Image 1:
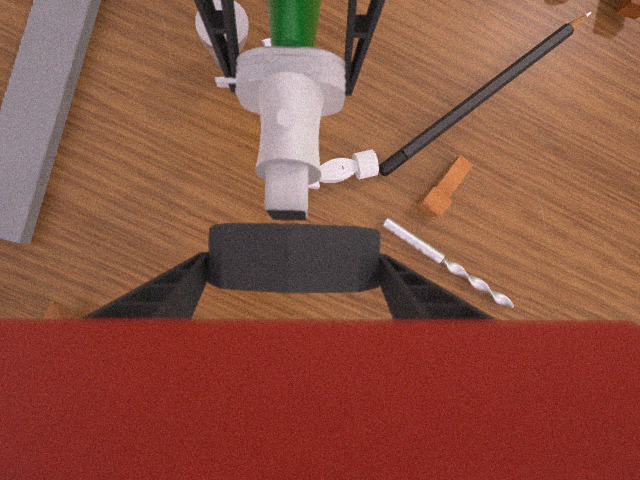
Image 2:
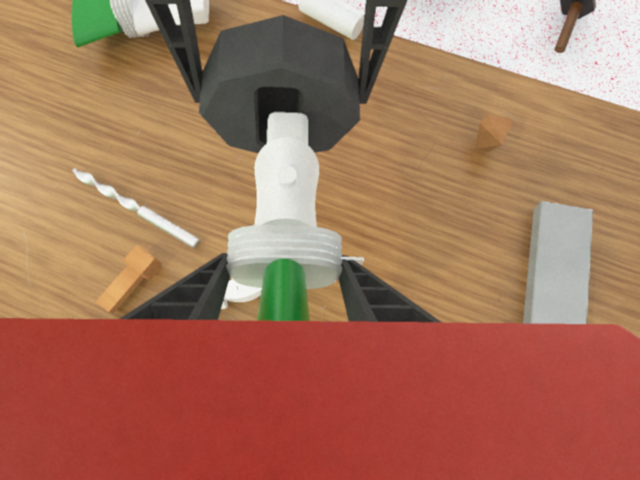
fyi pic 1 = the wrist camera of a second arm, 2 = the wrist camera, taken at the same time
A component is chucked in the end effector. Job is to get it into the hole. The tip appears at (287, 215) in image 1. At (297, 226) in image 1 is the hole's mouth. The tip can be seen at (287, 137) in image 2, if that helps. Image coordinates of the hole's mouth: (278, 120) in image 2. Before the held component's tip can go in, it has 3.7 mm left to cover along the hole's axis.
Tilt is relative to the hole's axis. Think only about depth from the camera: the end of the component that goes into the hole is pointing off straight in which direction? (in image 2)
Toward the camera
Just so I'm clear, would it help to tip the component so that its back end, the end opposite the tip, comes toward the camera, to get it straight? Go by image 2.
Yes
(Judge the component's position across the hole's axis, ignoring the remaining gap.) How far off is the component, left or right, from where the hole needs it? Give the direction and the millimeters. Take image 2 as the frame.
3.3 mm right
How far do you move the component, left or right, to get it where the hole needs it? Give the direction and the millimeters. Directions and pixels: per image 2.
3.3 mm left
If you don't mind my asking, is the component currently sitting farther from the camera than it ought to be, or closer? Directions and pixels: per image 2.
farther
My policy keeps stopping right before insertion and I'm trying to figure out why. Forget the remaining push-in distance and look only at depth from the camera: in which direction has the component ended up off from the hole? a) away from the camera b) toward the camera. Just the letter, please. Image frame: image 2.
a
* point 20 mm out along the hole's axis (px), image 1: (298, 162)
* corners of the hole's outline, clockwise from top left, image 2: (256, 87), (301, 90), (296, 147), (259, 146)
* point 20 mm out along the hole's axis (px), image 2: (276, 174)
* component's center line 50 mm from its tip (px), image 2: (284, 282)
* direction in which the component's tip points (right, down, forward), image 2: [0.00, -0.95, 0.31]
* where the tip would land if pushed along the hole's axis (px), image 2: (288, 128)
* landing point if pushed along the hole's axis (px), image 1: (287, 227)
